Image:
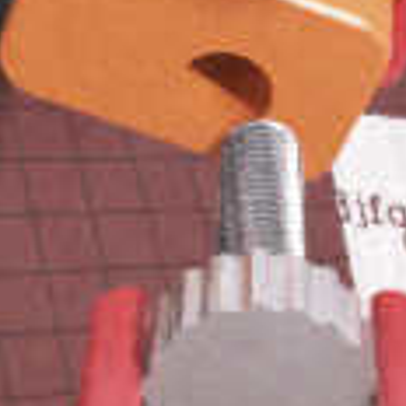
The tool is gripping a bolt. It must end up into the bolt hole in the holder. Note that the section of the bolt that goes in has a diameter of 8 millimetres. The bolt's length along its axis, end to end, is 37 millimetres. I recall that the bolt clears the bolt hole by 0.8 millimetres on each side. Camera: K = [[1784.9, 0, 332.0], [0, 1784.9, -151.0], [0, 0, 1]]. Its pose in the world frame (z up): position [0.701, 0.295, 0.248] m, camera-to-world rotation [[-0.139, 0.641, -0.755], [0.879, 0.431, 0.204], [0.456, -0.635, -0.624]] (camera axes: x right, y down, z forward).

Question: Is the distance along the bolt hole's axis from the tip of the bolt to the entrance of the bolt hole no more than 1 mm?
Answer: Yes
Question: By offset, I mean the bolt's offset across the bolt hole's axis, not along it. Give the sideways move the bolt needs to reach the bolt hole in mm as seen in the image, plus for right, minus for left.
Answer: -4.5 mm
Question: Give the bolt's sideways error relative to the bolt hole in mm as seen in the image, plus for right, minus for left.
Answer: +4.5 mm
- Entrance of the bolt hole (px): [224, 91]
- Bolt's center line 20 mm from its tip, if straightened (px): [241, 301]
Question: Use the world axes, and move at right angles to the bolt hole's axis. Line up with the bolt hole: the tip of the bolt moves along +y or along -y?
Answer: -y
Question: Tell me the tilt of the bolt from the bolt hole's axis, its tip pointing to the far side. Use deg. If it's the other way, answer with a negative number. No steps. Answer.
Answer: 9.2
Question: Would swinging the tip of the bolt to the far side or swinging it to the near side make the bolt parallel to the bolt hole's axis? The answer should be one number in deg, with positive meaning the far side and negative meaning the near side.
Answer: -9.2
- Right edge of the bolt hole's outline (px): [273, 98]
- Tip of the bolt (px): [261, 152]
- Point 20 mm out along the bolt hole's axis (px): [199, 236]
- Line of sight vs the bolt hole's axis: 39.7°
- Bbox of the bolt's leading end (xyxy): [222, 118, 300, 184]
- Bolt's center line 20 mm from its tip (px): [260, 275]
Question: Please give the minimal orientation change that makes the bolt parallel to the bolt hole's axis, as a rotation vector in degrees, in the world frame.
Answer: [0, 10, 0]
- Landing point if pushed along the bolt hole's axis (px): [262, 146]
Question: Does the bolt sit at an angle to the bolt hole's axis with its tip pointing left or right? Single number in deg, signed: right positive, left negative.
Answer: -3.7
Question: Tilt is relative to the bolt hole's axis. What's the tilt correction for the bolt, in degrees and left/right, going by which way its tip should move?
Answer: 3.7° right
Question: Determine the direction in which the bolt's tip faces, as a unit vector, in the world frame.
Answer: [-0.94, -0.01, -0.34]
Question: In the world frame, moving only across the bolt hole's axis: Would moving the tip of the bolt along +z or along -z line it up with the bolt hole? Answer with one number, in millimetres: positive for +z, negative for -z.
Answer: 4.3
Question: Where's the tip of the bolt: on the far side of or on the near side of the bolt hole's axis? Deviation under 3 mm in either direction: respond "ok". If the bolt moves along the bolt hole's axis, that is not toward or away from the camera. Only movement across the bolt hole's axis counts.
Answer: Far side
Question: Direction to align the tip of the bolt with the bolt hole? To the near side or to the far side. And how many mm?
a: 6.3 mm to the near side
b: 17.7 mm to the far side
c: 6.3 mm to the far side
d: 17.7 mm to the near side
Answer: a
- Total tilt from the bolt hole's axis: 9.9°
